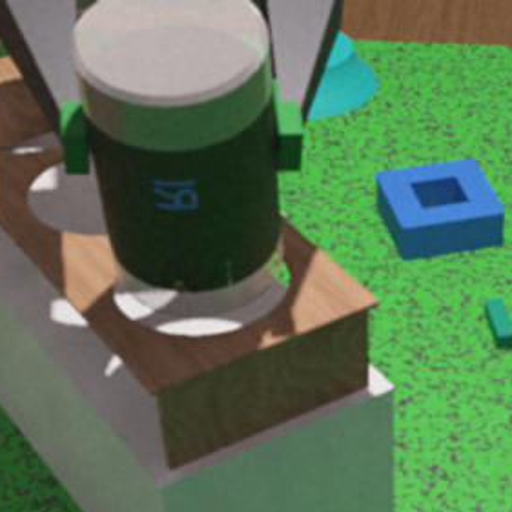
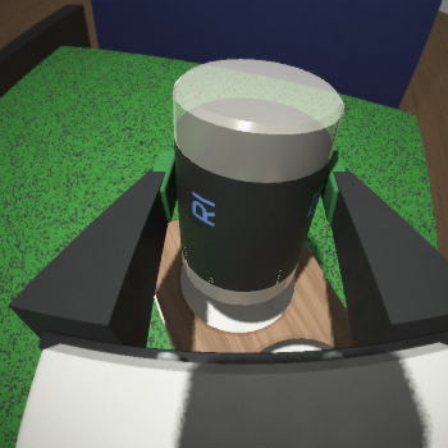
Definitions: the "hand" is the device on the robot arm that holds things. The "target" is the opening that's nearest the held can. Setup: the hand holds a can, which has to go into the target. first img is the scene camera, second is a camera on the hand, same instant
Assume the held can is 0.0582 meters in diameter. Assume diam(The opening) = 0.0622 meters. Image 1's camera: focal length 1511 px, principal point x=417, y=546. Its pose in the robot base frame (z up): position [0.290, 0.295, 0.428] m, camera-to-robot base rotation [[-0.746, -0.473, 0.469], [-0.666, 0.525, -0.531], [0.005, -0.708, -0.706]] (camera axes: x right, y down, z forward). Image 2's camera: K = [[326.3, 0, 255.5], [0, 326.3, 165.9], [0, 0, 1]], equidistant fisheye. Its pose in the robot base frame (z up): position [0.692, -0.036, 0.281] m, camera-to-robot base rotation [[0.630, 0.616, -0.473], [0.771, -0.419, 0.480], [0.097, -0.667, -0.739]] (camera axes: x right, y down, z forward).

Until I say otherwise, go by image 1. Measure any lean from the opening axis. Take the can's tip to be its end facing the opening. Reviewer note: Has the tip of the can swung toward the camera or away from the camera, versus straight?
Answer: The tip has swung 11° away from the camera.
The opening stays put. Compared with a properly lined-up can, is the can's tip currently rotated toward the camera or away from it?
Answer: The tip is rotated 11° away from the camera.
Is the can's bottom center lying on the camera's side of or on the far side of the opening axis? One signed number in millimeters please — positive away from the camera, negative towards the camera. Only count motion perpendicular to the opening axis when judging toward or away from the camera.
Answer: -5.4
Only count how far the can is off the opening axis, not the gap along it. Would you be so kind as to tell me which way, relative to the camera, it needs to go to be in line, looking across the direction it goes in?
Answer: Away from the camera
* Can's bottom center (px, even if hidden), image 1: x=199, y=258
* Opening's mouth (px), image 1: x=201, y=278
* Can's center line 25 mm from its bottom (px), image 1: x=192, y=205
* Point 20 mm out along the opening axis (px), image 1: x=196, y=230
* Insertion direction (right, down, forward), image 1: [0.00, 0.71, 0.71]
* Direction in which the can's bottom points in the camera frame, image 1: [-0.02, 0.56, 0.83]
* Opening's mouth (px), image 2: x=238, y=276
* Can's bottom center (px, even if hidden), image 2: x=239, y=257
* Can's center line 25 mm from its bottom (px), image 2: x=243, y=224
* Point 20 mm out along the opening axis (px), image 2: x=240, y=260
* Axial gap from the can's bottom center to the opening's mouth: 12.1 mm
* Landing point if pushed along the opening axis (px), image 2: x=238, y=267
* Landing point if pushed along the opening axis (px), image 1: x=202, y=287
